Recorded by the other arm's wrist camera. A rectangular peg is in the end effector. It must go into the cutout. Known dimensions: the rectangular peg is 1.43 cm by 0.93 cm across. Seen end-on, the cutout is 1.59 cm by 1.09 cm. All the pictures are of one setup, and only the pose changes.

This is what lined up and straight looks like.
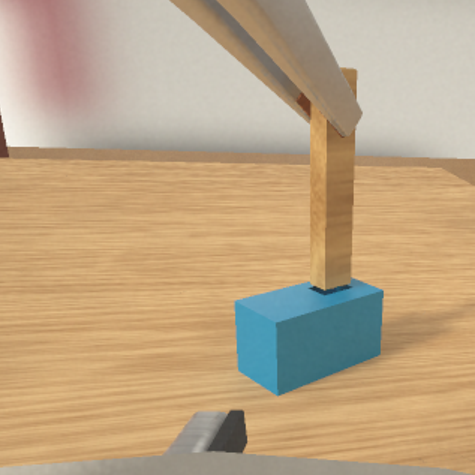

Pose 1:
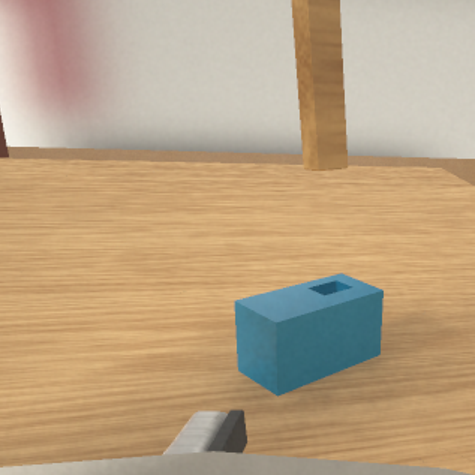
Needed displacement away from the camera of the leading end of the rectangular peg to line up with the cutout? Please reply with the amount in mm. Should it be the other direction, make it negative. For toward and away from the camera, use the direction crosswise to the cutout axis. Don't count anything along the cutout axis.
2.4
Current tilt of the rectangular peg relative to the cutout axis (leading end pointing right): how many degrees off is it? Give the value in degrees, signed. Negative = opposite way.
4
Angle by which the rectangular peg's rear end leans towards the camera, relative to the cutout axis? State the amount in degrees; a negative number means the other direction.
-5
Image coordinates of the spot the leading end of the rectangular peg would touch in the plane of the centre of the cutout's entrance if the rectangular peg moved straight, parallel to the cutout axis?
[324, 289]
